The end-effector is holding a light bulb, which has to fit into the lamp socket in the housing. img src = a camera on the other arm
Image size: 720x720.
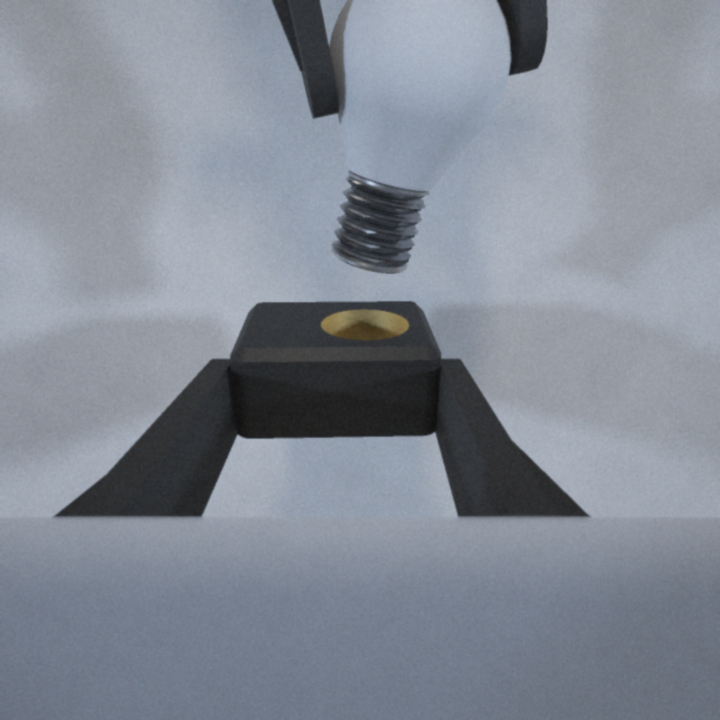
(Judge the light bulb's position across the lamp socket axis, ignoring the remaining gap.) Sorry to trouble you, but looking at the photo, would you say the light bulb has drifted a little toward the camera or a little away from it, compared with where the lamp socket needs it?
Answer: away
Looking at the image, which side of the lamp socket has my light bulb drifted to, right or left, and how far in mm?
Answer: Right, 1 mm
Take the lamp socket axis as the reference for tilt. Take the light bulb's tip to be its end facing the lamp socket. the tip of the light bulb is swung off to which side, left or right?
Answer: left
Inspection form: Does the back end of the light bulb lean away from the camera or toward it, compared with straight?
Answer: The back end leans 3° toward the camera.
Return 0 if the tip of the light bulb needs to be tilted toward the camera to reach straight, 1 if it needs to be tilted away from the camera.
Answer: 0
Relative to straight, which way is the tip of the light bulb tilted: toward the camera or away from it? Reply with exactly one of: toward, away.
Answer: away
